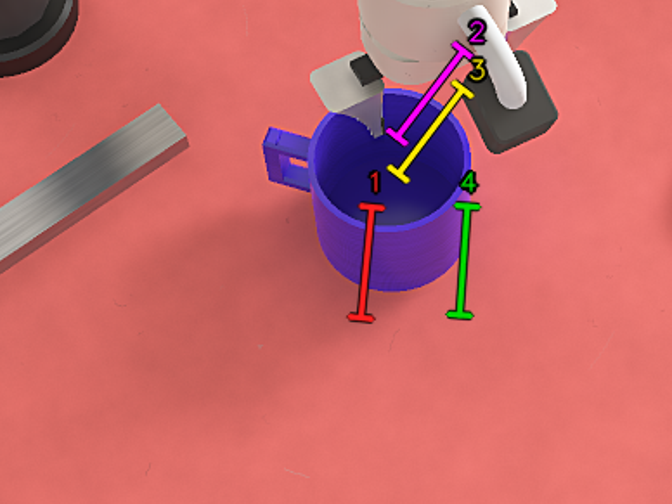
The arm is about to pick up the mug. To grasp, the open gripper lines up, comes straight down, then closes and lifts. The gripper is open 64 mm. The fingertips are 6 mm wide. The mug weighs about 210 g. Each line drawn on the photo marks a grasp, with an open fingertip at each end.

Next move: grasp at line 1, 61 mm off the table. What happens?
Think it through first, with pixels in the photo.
Open fingertips: (360, 317) and (371, 207)
Way in: clear.
The fingers overlap it by 15 mm from their tips.
Width at the pads: 4 mm
Once gripped, the pads press on it head-on.
Weight: about 210 g
Center of mass: (382, 194), 42 mm horizontally from the middle of where it's gripped
The pads can hold that.
Answer: It's held firmly, and lifts cleanly.
